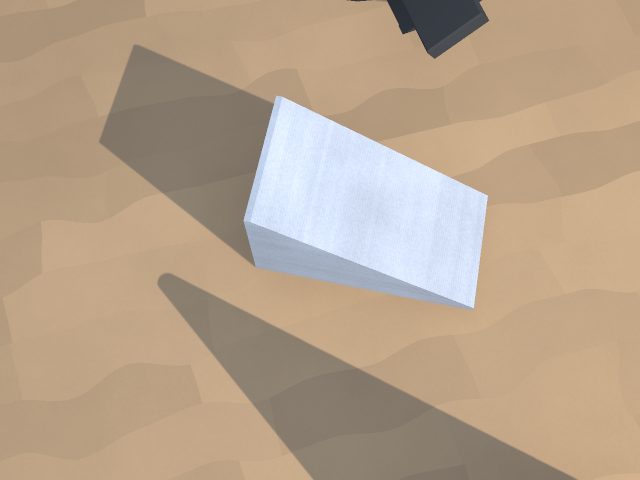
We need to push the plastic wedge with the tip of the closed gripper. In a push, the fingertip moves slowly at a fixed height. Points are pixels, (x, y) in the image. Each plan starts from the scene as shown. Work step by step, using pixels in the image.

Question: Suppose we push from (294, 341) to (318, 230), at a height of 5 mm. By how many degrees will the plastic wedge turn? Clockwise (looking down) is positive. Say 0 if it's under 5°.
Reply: Center of mass: (344, 210)
Looking along the push, its line passes 8 mm left of the center of mass.
Pushing on the left turns it clockwise.
Answer: 27

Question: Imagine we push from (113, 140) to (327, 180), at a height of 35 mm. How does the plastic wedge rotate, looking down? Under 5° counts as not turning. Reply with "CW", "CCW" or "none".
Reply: Center of mass: (344, 210)
Looking along the push, its line passes 1 mm left of the center of mass.
That leaves almost no lever to turn it.
Answer: none

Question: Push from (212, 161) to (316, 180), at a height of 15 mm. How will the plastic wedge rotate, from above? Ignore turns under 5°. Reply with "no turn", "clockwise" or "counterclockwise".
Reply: Center of mass: (344, 210)
Looking along the push, its line passes 9 mm left of the center of mass.
Pushing on the left turns it clockwise.
Answer: clockwise
